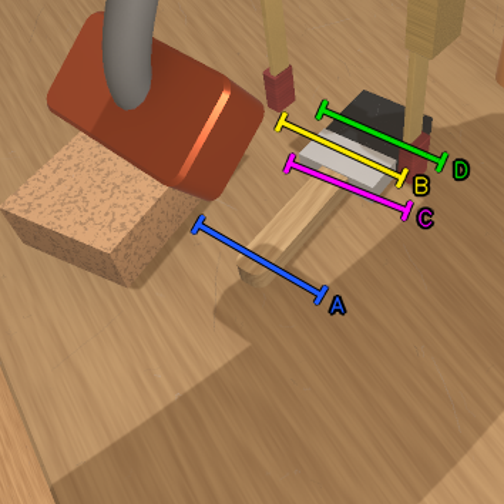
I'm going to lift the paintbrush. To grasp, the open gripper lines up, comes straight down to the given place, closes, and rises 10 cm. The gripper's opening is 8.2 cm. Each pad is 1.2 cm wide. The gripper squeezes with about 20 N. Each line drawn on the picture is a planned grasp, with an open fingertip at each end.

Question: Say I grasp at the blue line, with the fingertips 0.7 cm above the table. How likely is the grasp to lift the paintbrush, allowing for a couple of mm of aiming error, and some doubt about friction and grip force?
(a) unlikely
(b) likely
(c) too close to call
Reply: b
